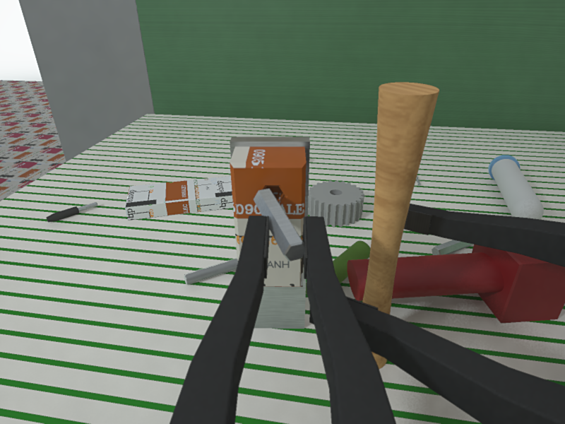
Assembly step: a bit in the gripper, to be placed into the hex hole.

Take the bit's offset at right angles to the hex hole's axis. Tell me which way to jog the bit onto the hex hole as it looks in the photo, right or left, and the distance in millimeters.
Right, 4 millimeters
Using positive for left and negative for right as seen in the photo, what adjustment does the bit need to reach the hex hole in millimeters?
-4 mm
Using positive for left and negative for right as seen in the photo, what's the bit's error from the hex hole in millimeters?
+4 mm
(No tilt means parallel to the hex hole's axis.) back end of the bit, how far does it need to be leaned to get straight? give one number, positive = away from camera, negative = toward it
-4°
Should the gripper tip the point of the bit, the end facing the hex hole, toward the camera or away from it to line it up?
Away from it
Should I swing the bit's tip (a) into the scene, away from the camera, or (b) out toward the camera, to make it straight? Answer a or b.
a
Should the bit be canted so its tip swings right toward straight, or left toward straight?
Right
